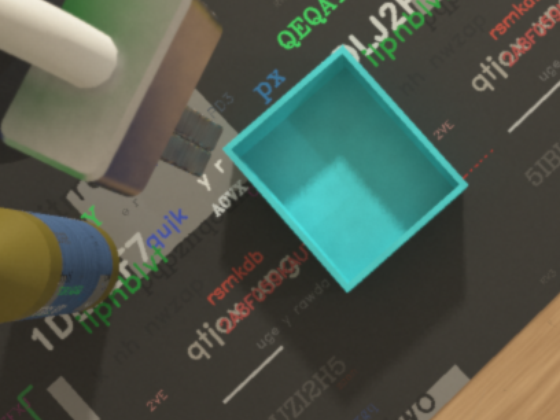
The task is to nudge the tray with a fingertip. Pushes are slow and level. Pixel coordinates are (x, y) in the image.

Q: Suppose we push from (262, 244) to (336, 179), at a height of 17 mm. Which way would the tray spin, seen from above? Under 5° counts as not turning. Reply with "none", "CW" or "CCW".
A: none
